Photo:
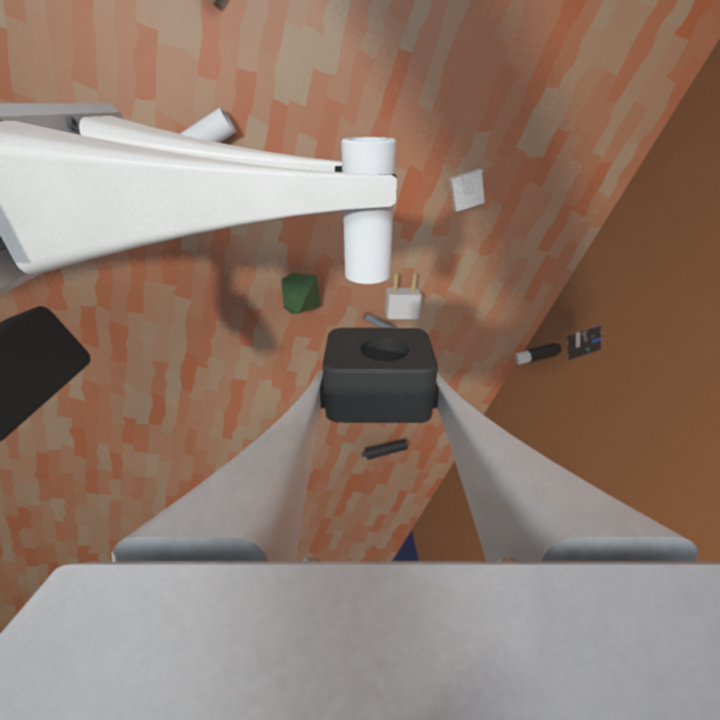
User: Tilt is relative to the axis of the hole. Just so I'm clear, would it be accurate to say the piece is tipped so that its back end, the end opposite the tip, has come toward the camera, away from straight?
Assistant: Yes

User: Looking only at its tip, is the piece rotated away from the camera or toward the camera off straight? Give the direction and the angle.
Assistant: Away from the camera, 4°

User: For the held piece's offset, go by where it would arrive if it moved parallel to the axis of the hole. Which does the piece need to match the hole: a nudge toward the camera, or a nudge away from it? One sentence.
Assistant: It needs a nudge toward the camera.

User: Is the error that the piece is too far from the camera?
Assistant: Yes

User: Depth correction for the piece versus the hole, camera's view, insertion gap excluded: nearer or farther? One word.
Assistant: nearer

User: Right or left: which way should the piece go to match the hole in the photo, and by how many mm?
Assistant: Right, 8.1 mm

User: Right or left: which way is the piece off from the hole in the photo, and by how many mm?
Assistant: Left, 8.1 mm
